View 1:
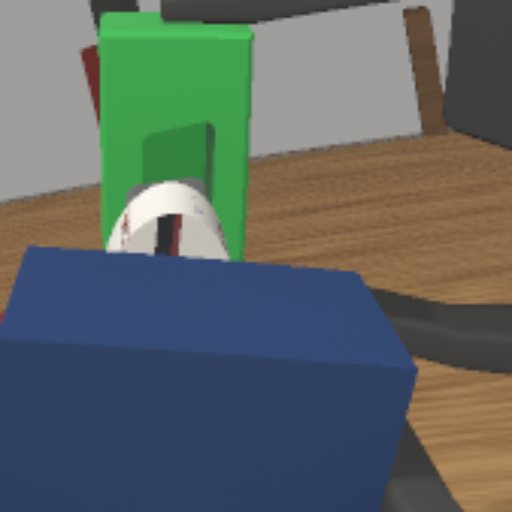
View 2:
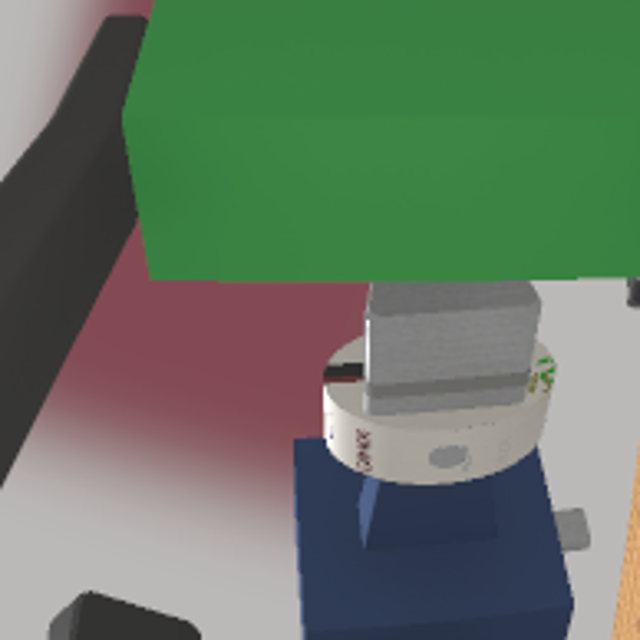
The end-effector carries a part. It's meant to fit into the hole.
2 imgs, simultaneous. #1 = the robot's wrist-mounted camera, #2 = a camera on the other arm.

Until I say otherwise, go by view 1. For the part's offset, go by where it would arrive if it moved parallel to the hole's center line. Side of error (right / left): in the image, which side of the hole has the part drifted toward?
Left
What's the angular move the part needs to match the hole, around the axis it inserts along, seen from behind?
5 degrees counterclockwise
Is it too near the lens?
No
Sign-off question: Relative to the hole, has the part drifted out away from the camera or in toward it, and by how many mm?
Out away from the camera, 4.3 mm
